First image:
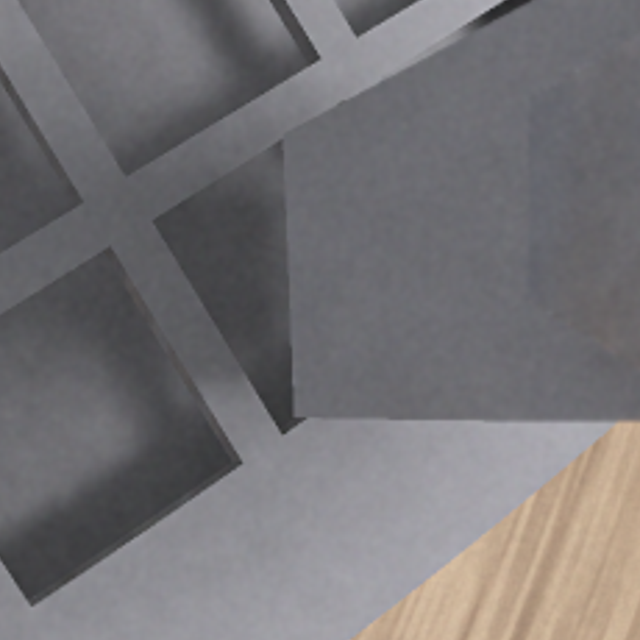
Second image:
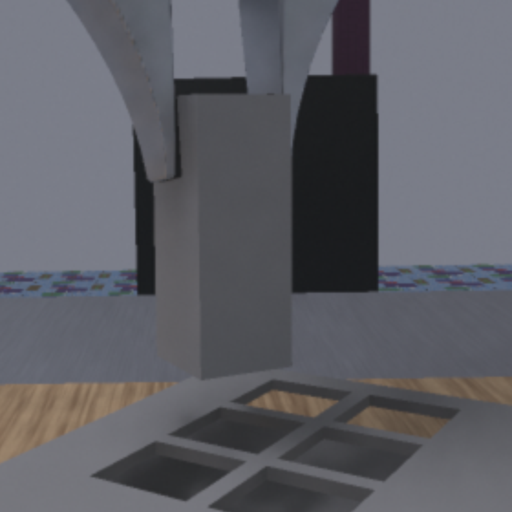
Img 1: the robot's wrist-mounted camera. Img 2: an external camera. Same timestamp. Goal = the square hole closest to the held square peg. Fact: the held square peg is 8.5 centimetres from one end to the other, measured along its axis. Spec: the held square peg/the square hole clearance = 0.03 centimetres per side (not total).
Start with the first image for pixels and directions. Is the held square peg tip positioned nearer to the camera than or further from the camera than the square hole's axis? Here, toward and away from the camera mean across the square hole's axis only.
Further
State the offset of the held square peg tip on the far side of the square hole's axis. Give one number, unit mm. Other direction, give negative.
2.5
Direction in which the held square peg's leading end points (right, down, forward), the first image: [-0.25, 0.14, 0.96]
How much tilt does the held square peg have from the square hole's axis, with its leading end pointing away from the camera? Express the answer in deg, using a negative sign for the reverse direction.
0.2
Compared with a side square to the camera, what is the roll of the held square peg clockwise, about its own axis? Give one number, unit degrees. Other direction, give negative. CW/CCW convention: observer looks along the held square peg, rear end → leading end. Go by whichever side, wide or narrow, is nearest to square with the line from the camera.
9.9
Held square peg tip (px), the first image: (415, 273)
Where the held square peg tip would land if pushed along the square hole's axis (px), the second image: (223, 427)
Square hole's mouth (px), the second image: (237, 428)
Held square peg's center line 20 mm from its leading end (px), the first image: (503, 254)
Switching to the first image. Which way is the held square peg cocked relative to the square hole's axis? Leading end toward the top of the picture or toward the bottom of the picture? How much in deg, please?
Down, 0.2 degrees
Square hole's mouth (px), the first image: (316, 263)
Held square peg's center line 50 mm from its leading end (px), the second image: (220, 205)
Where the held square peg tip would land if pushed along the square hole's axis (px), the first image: (339, 288)
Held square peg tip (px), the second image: (222, 361)
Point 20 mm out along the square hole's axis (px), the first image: (382, 246)
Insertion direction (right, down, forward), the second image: [0.02, 1.00, 0.09]
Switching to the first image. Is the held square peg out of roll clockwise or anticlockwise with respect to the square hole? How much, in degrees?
Clockwise, 30.9 degrees
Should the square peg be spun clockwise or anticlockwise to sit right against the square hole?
anticlockwise
